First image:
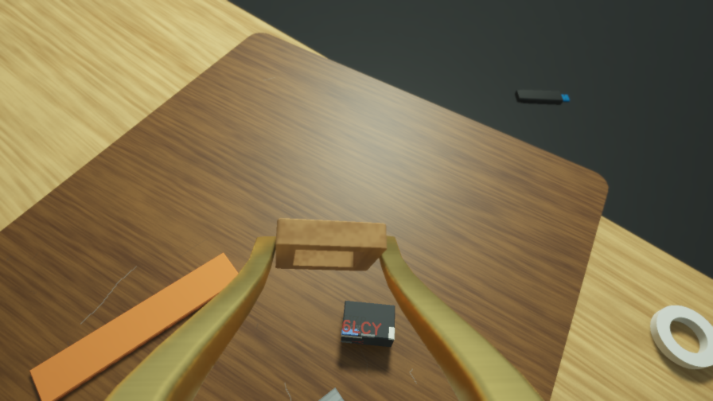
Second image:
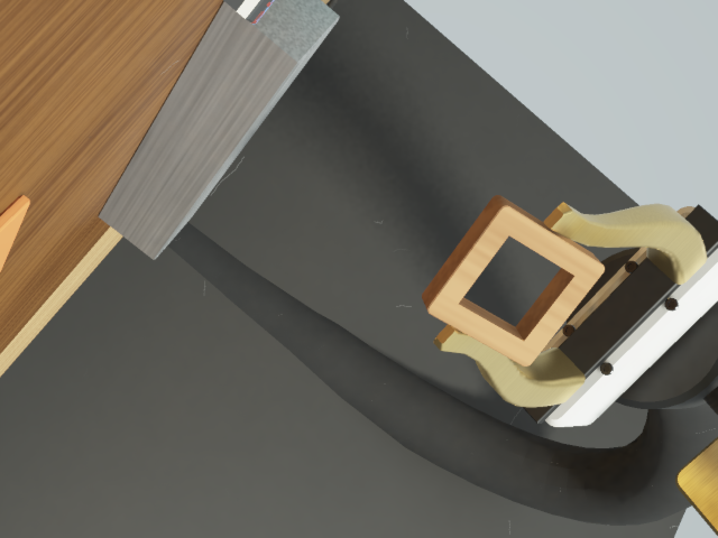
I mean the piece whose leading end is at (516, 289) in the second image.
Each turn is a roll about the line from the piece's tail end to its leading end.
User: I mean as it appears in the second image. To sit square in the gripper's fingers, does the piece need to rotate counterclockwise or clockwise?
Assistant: clockwise

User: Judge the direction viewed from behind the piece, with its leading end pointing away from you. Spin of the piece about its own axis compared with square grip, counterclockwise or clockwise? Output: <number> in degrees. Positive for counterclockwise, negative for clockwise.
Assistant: -6

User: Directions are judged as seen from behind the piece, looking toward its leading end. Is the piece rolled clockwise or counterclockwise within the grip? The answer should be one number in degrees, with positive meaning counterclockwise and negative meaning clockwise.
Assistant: -6

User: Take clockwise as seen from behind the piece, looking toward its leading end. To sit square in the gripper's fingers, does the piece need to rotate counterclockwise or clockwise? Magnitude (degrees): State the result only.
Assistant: counterclockwise, 6°

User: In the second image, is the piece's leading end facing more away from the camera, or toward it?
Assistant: toward
